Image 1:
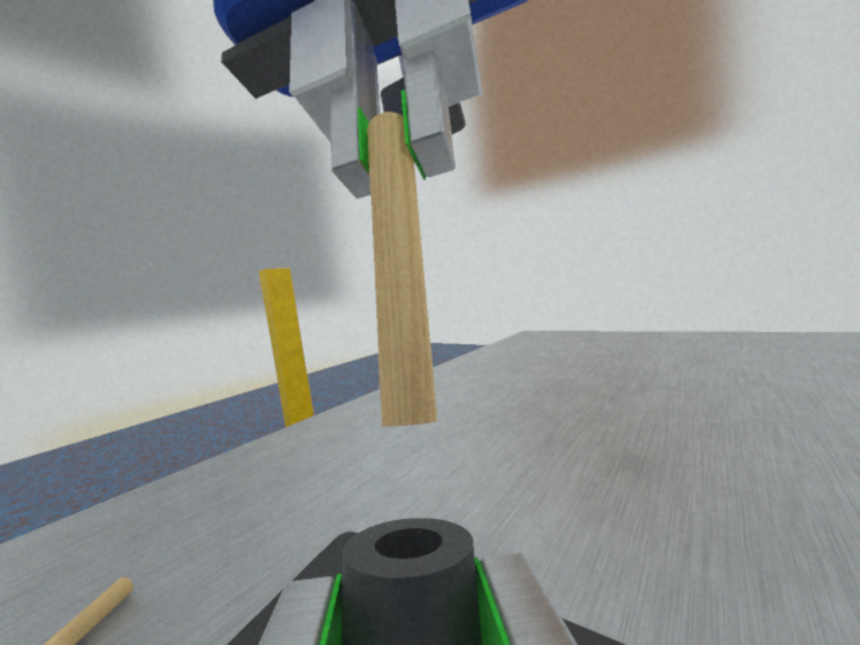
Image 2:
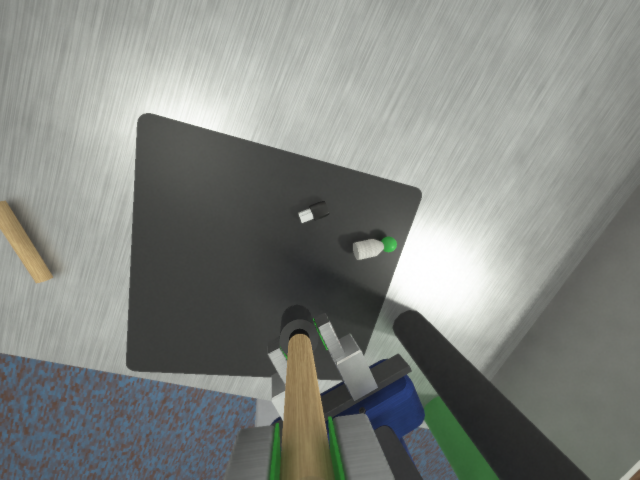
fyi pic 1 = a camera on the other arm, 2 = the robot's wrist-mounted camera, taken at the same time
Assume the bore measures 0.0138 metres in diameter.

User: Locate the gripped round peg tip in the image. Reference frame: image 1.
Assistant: (409, 423)
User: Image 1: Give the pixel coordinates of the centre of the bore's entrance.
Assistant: (408, 541)
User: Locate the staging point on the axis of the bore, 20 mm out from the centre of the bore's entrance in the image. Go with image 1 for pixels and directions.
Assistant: (404, 437)
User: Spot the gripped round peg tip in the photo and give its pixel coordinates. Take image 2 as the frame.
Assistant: (299, 345)
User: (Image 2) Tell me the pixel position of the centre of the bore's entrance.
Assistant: (299, 339)
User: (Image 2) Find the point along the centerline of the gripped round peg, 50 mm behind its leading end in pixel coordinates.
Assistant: (302, 403)
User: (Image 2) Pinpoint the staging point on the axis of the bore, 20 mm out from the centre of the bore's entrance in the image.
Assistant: (300, 352)
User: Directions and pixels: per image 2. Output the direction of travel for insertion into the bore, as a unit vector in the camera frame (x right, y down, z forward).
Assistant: [-0.12, 0.04, 0.99]
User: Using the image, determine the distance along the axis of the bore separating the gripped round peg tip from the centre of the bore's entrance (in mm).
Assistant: 22.4 mm
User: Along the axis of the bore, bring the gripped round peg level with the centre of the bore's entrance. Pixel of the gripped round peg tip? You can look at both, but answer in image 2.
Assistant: (297, 331)
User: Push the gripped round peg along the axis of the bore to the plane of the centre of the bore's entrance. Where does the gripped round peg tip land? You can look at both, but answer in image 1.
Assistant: (414, 531)
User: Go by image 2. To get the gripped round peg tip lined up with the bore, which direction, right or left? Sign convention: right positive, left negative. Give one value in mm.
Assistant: 0.2
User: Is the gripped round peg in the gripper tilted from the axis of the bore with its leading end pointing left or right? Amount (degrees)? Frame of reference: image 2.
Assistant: Right, 2°
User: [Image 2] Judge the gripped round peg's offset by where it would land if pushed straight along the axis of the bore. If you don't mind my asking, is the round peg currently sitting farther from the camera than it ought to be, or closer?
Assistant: closer
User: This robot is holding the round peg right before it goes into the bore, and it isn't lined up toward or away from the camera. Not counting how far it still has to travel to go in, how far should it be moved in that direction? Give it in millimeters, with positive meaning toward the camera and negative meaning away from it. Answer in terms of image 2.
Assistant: -4.9 mm
